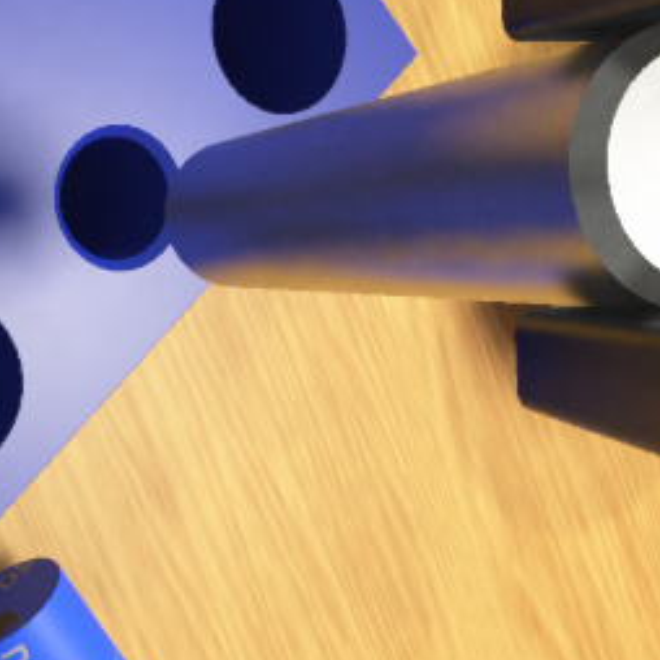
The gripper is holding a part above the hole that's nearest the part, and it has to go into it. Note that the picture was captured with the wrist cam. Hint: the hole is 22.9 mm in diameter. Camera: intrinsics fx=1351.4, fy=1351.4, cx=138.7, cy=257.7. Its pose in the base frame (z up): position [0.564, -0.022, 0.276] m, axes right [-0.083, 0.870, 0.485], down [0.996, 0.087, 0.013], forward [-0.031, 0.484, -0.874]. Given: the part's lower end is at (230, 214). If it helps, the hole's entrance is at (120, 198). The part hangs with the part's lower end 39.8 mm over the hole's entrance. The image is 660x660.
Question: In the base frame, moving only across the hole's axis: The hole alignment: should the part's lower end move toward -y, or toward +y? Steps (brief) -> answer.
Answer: Move toward the bottom of the picture ≈ -3.5 mm, along [0.99, 0.14, 0.00]
Move further from the camera ≈ 2.1 mm, along [-0.14, 0.99, 0.00]
y: -3.5 × 0.14 + 2.1 × 0.99 = 1.6 mm
=> +y
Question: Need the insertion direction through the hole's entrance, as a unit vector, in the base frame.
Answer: [0.00, 0.00, -1.00]
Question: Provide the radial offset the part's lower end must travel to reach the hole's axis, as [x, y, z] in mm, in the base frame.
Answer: [-3.8, 1.6, 0.0]
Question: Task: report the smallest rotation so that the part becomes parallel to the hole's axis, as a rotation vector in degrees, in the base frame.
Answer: [-14, 0, 0]
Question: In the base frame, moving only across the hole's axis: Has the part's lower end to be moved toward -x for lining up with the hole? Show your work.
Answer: Move toward the bottom of the picture ≈ -3.5 mm, along [0.99, 0.14, 0.00]
Move further from the camera ≈ 2.1 mm, along [-0.14, 0.99, 0.00]
x: -3.5 × 0.99 + 2.1 × -0.14 = -3.8 mm
=> yes
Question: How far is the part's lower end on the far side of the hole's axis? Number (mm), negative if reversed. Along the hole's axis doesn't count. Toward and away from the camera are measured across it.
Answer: -2.1
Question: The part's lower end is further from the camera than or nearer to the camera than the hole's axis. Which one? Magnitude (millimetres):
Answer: nearer, 2.1 mm
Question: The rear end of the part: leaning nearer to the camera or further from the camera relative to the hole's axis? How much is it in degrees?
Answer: nearer, 14°
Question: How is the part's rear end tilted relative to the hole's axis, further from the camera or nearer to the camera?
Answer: nearer
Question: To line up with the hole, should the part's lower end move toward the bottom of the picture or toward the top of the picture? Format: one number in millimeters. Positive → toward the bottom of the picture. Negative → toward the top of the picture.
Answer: -3.5
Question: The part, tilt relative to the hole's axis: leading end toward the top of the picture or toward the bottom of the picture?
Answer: down
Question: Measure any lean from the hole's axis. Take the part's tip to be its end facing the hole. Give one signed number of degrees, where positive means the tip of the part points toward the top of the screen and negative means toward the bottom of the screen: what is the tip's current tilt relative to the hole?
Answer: -2
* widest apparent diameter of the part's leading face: 119 px
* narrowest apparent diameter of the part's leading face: 112 px
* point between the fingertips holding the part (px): (607, 172)
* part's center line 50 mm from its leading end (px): (366, 200)
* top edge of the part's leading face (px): (227, 154)
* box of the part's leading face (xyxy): [173, 155, 286, 273]
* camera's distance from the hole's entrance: 24.7 cm
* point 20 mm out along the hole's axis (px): (176, 195)
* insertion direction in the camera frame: [-0.49, -0.01, 0.87]
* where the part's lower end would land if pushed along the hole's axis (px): (111, 217)
